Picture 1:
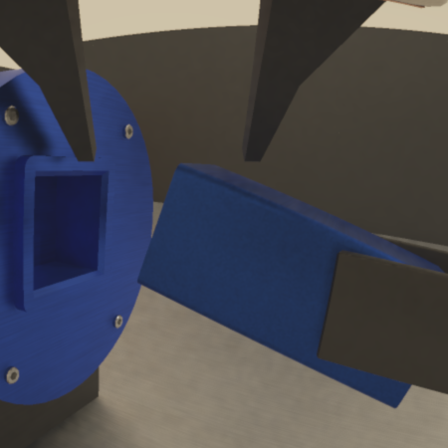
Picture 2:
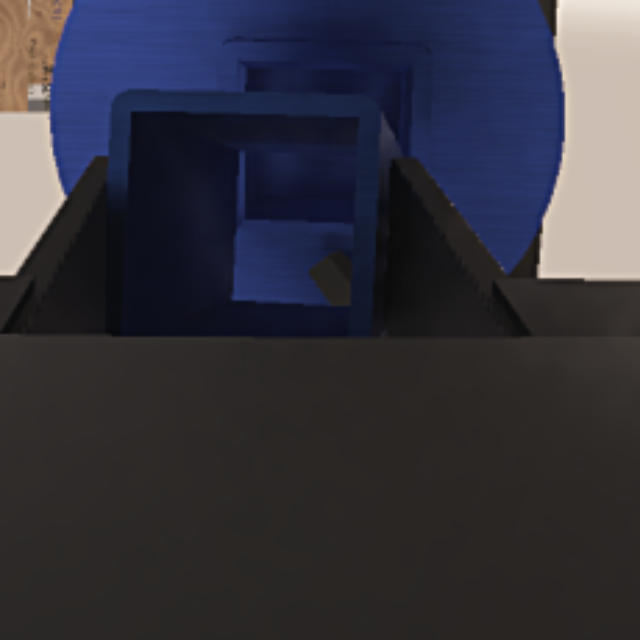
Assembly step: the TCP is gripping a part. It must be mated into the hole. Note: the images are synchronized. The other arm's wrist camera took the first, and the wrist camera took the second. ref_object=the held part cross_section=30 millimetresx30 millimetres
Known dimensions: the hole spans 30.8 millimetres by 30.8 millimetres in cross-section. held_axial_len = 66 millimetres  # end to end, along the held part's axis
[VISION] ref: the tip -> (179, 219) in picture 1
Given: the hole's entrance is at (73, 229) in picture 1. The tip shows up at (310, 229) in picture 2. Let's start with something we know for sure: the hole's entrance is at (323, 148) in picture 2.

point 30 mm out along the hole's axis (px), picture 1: (165, 243)
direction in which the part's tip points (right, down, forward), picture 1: [-0.87, -0.42, 0.27]
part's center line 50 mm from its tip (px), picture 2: (261, 229)
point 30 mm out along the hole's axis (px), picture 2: (315, 187)
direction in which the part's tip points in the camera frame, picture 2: [0.19, -0.02, 0.98]
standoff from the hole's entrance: 33.1 mm
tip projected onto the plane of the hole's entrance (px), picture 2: (319, 181)
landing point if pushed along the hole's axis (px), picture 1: (75, 206)
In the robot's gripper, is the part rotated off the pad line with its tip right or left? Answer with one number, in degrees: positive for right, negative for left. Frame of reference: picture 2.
10
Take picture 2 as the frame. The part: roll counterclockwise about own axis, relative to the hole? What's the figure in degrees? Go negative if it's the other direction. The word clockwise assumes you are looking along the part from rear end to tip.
0
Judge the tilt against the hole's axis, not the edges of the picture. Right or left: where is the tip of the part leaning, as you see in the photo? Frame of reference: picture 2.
right
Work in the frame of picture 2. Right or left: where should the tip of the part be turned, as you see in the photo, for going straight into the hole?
left
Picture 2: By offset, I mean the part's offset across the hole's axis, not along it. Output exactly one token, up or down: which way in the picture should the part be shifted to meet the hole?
up
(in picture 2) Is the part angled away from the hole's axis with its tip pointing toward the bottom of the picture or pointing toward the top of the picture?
down
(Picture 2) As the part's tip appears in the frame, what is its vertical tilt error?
Tip tilted down
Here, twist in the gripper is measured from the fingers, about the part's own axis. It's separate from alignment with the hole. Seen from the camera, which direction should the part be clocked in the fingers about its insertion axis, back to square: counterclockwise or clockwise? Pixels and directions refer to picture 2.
counterclockwise
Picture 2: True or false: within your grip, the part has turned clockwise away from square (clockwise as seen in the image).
True
